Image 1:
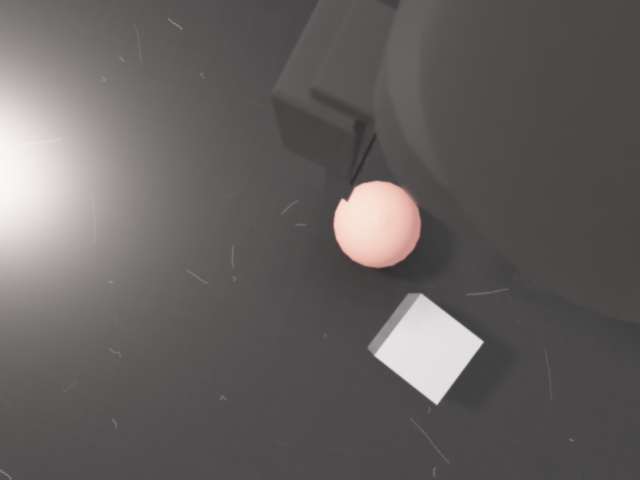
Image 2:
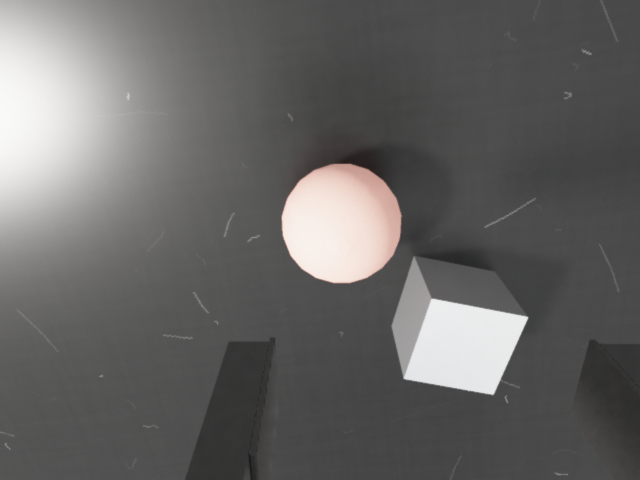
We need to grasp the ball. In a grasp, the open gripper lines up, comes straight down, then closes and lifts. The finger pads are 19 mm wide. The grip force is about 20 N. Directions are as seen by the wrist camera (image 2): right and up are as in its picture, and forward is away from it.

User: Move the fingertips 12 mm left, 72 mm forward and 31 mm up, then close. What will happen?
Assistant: It's held firmly, and lifts cleanly.

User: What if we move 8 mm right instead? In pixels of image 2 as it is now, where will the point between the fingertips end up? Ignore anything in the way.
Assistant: (466, 375)

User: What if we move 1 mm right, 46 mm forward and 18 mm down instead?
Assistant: (396, 391)

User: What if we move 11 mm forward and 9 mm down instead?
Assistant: (416, 401)

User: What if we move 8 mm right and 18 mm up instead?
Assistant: (466, 289)

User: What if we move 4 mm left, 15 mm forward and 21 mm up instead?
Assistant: (396, 267)

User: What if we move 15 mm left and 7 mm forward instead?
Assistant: (351, 367)

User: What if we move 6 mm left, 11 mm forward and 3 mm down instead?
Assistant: (388, 375)
